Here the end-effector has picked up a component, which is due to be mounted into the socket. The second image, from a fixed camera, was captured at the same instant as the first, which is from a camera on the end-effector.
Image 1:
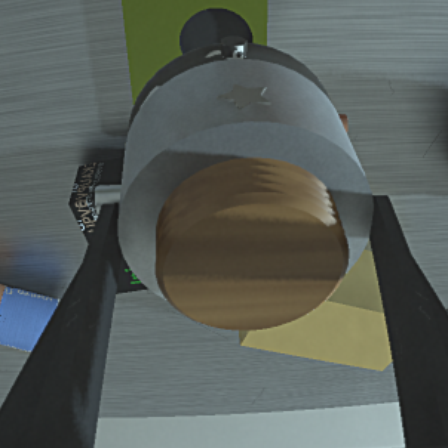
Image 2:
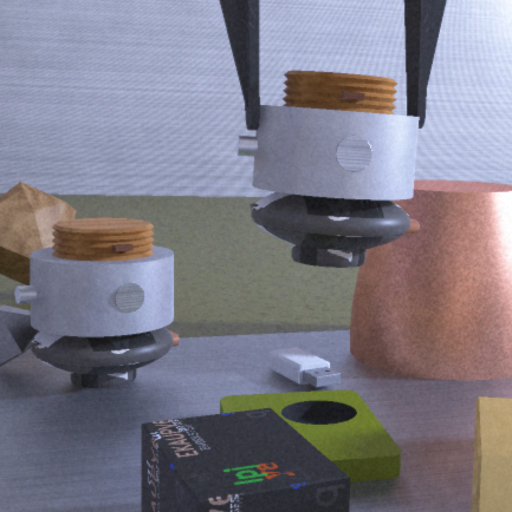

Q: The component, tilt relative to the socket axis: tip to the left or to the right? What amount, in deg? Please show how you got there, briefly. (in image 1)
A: Tip at [228, 110]
50 mm back along its center line: [245, 218]
If it were straight, that would be at [236, 219]
The difference has a component of 9.7 px to the right
At about 4.35 px/mm, that's 9.7 / 4.35 = 2.2 mm
Its rear end leans asin(2.2 / 50) = 3° that way, so its tip points to the left
So: Left, 3 deg
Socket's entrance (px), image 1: [216, 41]
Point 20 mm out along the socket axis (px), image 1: [217, 63]
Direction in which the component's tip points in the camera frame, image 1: [-0.02, -0.70, 0.71]
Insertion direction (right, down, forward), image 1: [0.02, -0.71, 0.71]
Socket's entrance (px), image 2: [319, 412]
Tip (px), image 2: [328, 261]
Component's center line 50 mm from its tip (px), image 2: [337, 124]
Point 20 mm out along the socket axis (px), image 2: [320, 359]
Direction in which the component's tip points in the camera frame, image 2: [-0.08, 0.99, 0.09]
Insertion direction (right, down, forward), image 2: [-0.03, 0.99, 0.11]
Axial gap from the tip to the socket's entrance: 56.1 mm
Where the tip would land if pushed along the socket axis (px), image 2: [324, 410]
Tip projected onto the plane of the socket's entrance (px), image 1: [222, 37]
